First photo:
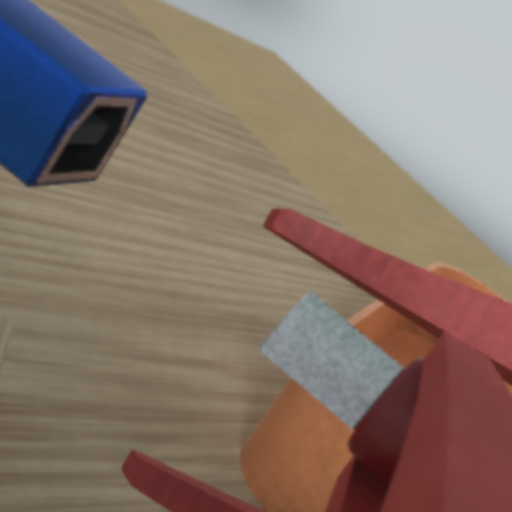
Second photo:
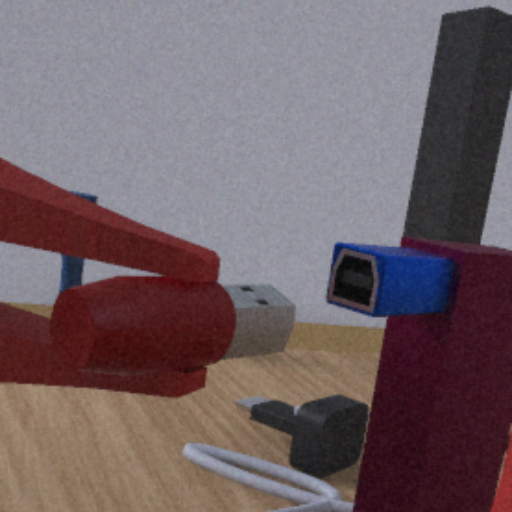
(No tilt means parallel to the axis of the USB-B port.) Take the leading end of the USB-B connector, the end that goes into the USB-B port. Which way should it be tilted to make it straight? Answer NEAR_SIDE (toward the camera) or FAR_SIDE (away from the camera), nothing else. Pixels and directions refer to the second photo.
FAR_SIDE

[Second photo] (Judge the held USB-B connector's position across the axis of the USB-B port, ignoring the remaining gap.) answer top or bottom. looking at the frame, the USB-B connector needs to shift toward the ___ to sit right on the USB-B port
top

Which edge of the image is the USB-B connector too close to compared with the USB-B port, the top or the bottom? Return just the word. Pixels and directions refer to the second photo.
bottom

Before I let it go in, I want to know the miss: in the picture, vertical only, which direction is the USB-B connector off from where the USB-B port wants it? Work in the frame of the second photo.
Down

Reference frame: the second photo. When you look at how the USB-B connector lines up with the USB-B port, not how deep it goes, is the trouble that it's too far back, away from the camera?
No

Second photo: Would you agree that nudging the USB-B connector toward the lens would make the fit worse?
Yes

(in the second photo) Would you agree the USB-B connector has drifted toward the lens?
Yes

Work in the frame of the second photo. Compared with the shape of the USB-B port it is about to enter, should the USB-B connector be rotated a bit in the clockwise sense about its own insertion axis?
No
